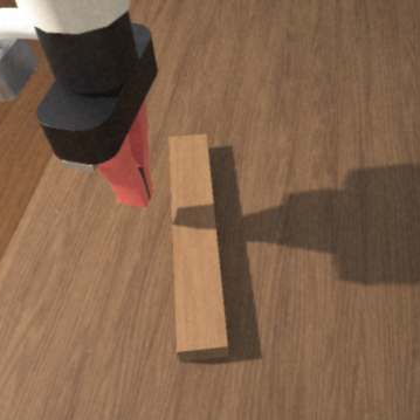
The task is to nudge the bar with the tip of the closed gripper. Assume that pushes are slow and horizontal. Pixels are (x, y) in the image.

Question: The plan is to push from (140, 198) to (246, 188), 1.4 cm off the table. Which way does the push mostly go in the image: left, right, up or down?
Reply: right

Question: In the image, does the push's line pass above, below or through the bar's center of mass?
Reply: Above it

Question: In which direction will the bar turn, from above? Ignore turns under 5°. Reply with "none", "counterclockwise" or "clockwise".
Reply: clockwise
